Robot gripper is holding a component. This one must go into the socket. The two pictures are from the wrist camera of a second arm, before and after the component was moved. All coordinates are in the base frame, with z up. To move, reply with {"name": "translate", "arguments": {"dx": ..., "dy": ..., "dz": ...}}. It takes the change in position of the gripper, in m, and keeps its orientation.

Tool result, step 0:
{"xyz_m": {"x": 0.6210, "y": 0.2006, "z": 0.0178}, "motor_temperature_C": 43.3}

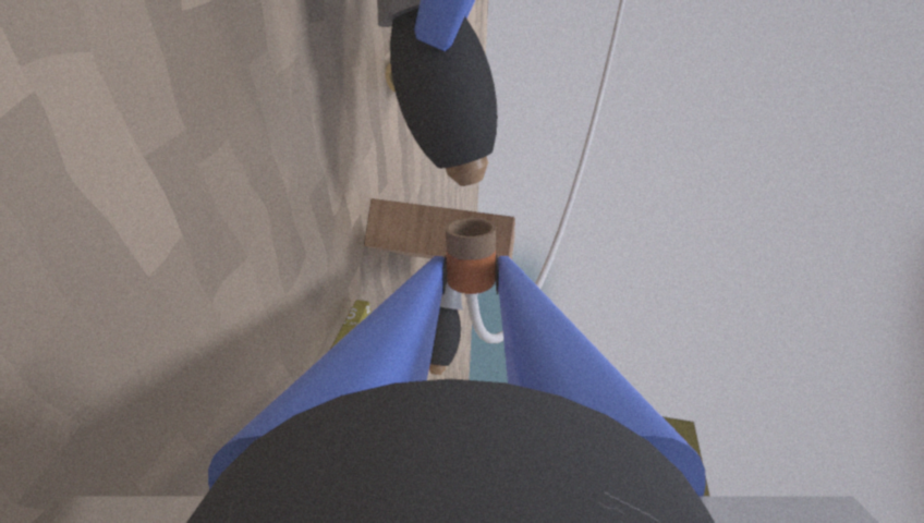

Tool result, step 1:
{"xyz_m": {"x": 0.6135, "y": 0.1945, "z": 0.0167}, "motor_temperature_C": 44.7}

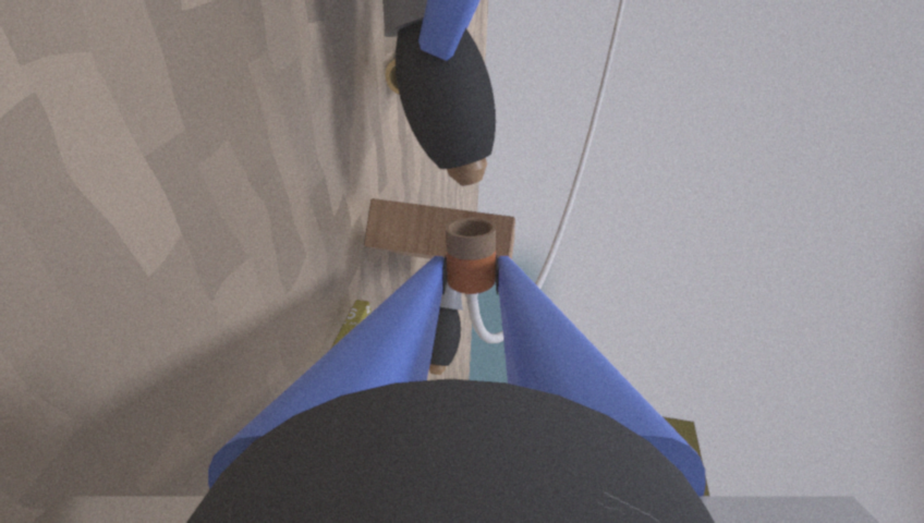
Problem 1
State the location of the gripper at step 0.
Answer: {"x": 0.6210, "y": 0.2006, "z": 0.0178}
